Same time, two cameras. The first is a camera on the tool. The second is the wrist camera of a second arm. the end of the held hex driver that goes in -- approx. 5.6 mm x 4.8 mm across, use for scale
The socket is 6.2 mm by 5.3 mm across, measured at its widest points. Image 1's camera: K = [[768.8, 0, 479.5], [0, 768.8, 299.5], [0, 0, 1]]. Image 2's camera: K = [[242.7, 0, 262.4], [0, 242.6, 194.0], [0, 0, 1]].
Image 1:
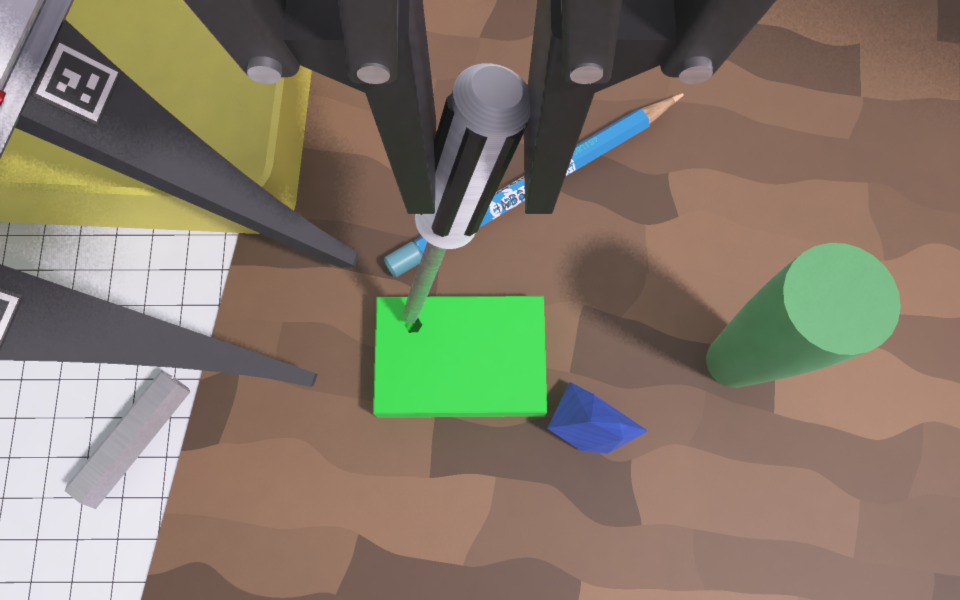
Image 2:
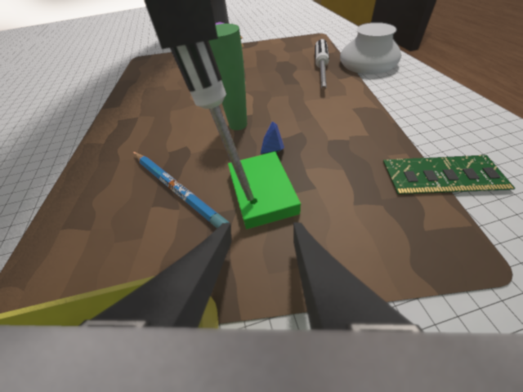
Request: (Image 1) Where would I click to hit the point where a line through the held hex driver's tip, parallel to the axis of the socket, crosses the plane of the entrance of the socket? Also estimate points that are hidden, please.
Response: [410, 319]
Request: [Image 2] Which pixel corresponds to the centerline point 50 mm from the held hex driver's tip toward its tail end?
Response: [223, 130]
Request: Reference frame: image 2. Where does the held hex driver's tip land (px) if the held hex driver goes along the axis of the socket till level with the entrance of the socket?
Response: [251, 202]
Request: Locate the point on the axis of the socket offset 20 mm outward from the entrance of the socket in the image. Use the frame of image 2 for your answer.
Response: [249, 181]
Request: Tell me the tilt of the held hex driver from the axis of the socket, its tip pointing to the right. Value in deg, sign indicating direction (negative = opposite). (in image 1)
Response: -13
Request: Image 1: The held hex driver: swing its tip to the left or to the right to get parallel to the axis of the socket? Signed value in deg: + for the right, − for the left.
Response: 13
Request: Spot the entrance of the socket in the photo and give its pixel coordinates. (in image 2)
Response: [253, 201]
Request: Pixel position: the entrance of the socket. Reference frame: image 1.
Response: [413, 324]
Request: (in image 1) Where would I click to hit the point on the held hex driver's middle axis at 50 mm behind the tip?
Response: [435, 250]
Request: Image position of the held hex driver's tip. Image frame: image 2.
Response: [250, 198]
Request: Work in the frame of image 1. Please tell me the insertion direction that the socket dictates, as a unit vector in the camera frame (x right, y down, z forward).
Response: [0.00, 0.26, 0.97]
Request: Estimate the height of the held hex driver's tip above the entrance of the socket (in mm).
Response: 4.5 mm
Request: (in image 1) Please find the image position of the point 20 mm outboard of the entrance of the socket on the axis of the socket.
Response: [408, 310]
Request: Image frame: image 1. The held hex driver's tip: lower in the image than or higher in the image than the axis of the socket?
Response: higher
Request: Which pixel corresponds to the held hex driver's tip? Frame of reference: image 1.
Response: [409, 316]
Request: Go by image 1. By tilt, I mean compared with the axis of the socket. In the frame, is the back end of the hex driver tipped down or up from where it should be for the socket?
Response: up
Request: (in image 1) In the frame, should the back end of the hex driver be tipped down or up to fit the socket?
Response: down
